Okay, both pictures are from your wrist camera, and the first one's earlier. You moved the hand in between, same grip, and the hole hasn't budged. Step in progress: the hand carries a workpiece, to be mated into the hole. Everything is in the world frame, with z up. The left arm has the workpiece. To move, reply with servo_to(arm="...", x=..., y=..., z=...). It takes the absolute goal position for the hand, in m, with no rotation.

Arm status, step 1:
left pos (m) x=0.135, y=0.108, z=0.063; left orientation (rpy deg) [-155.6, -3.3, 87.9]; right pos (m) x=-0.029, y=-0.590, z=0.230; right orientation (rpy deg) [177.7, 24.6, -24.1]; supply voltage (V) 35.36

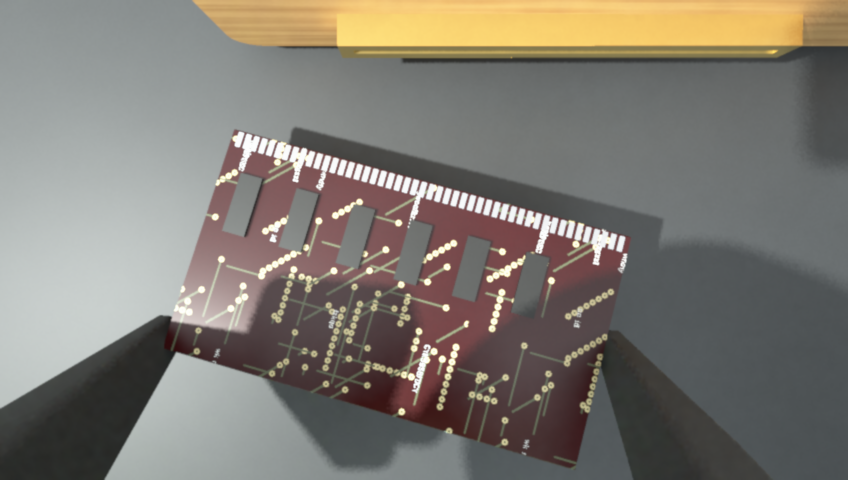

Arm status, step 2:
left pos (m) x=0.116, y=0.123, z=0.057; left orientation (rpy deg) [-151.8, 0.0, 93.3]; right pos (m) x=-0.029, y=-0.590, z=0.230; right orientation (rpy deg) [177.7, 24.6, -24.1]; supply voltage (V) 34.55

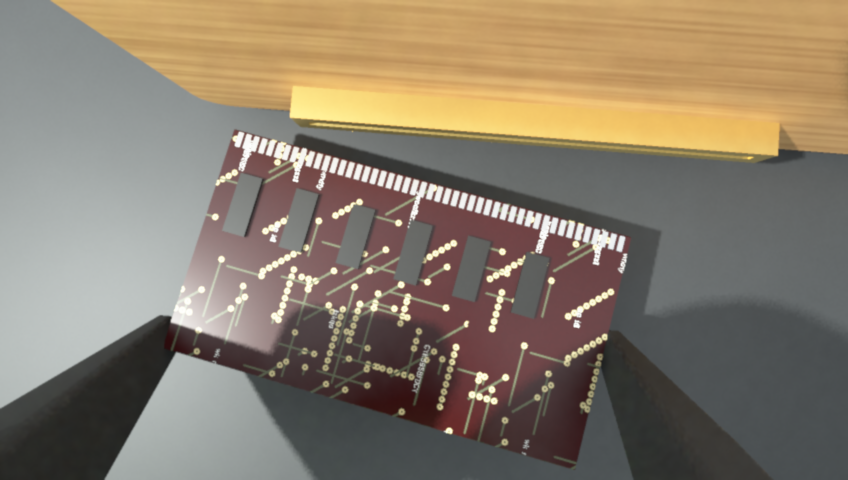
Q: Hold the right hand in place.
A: servo_to(arm="right", x=-0.029, y=-0.590, z=0.230)
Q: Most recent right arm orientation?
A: [177.7, 24.6, -24.1]
